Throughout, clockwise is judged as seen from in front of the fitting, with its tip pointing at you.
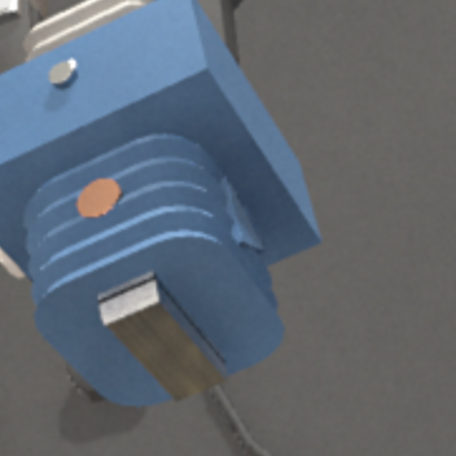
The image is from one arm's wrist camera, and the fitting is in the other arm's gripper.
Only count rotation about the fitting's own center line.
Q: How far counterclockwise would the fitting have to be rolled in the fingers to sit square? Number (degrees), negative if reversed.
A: -7
